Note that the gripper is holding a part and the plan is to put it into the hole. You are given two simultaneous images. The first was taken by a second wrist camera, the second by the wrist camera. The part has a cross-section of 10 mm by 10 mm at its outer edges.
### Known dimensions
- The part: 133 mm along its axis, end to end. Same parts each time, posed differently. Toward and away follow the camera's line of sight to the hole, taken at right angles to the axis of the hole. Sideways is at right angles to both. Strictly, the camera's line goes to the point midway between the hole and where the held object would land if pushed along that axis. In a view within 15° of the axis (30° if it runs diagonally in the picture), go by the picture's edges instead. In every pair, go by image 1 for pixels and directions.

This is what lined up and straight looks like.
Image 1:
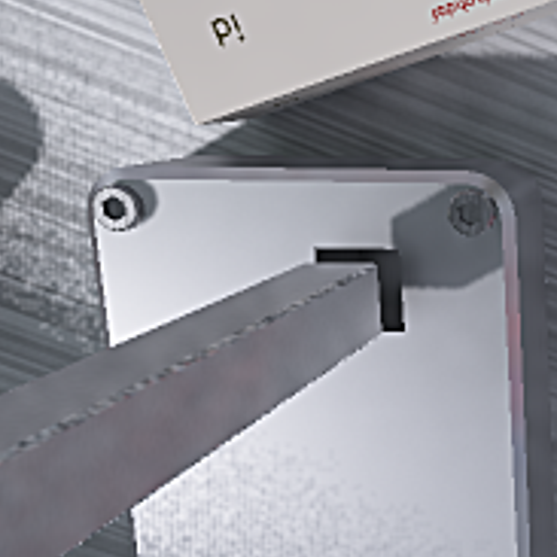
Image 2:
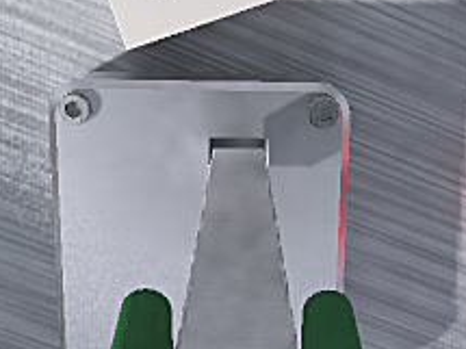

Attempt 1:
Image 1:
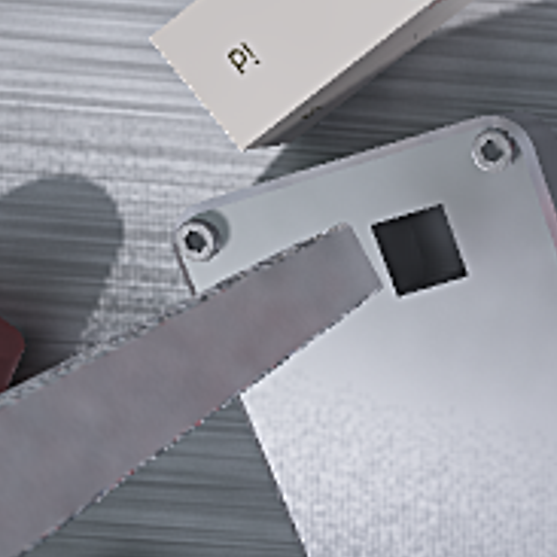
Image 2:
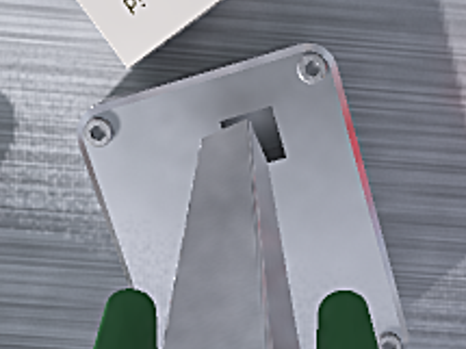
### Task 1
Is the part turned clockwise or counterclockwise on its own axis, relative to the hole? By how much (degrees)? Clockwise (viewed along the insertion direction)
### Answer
counterclockwise, 7°

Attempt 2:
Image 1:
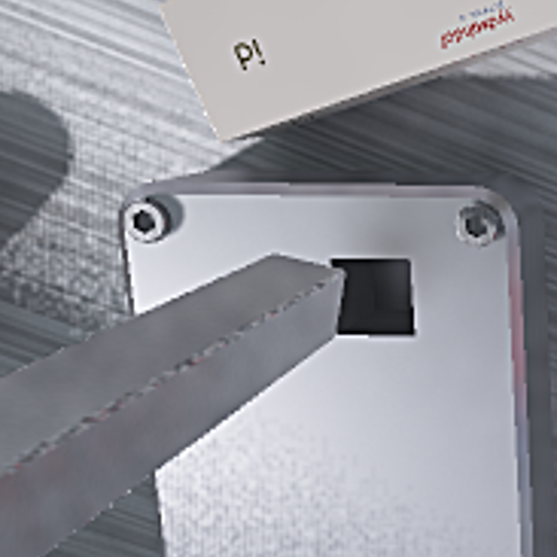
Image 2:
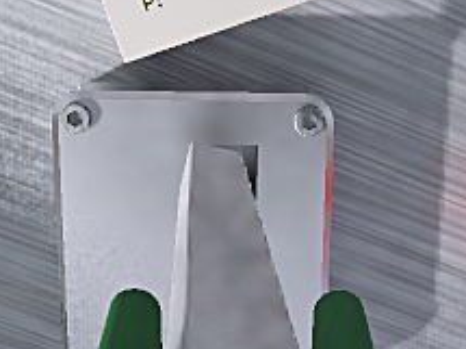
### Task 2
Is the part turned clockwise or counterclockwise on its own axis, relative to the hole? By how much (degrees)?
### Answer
clockwise, 13°

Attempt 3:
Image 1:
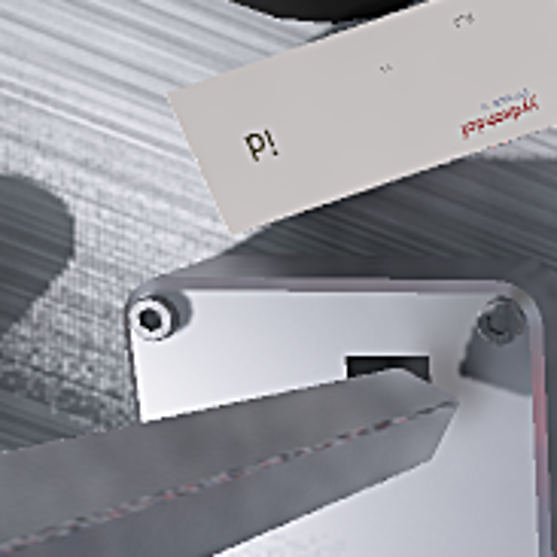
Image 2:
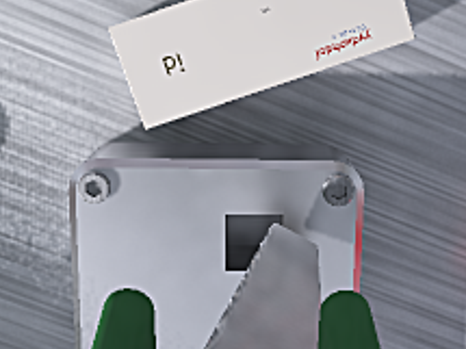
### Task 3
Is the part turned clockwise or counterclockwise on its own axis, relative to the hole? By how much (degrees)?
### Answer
clockwise, 27°

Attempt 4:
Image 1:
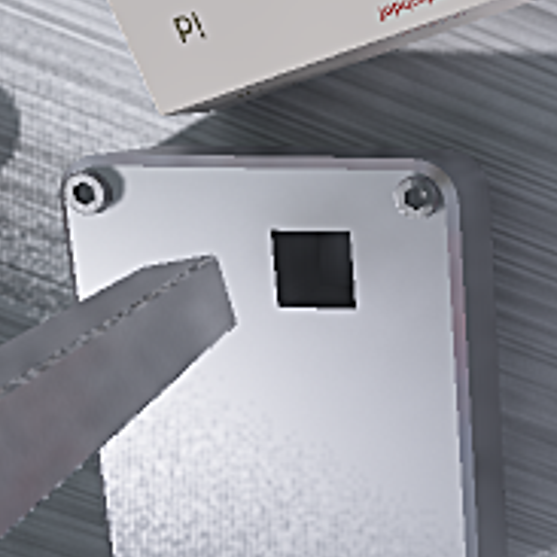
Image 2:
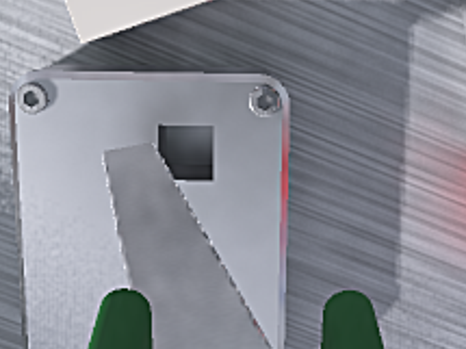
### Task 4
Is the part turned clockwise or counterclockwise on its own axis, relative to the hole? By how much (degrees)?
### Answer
counterclockwise, 10°
